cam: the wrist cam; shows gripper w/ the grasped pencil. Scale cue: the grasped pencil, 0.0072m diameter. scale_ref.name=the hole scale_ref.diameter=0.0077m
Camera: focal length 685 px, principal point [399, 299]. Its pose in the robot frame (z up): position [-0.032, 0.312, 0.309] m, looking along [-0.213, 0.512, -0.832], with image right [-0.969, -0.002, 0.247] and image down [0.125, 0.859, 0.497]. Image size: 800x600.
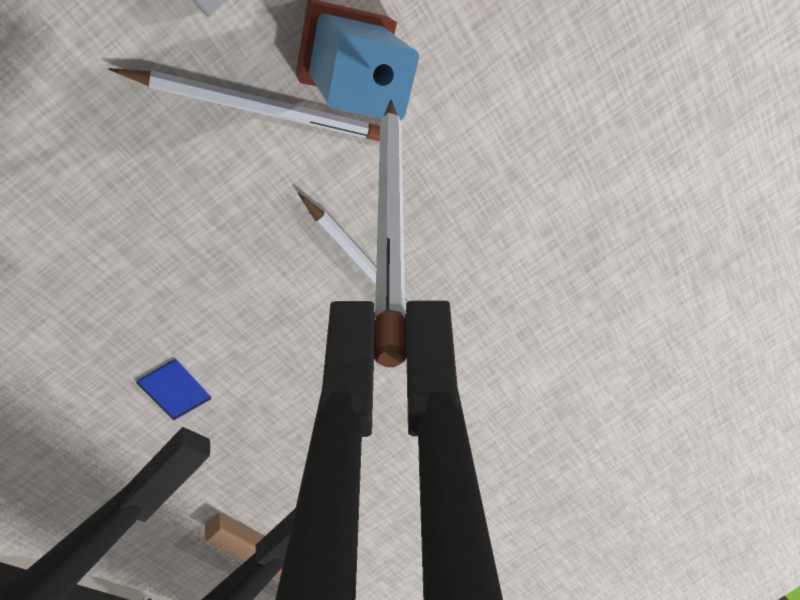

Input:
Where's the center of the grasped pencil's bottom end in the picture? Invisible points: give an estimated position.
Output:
[390, 100]

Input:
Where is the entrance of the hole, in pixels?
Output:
[383, 75]

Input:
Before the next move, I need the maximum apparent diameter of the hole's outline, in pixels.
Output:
22

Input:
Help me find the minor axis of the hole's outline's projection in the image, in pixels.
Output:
20

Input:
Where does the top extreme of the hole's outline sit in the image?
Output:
[383, 64]

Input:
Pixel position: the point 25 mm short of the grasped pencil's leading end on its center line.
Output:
[390, 135]

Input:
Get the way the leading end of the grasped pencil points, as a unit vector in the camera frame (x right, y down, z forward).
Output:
[-0.01, -0.67, 0.74]

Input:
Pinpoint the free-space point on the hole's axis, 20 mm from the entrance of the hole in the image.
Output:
[397, 88]

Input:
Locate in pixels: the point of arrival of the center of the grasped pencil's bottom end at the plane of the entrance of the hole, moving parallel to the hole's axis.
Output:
[384, 93]

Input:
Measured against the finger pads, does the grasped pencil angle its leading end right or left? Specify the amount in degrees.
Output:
0.0°

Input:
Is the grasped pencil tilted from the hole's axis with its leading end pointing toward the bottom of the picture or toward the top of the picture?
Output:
Up

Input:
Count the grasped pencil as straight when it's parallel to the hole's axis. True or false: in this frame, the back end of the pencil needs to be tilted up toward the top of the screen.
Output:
True

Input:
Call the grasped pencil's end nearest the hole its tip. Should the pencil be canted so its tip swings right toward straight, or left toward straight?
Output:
Left

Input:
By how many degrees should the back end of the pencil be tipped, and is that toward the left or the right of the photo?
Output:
13.6°, toward the right.

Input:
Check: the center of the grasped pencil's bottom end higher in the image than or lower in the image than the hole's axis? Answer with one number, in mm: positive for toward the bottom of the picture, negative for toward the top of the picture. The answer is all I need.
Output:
6.4

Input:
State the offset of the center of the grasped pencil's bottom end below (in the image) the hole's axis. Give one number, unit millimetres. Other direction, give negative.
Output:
6.4

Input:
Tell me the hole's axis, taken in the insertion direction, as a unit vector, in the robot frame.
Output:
[0.00, 0.00, -1.00]

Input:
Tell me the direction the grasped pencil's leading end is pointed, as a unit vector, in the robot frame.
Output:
[-0.23, -0.20, -0.95]

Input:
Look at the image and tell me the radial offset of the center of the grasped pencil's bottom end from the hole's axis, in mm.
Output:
6.4
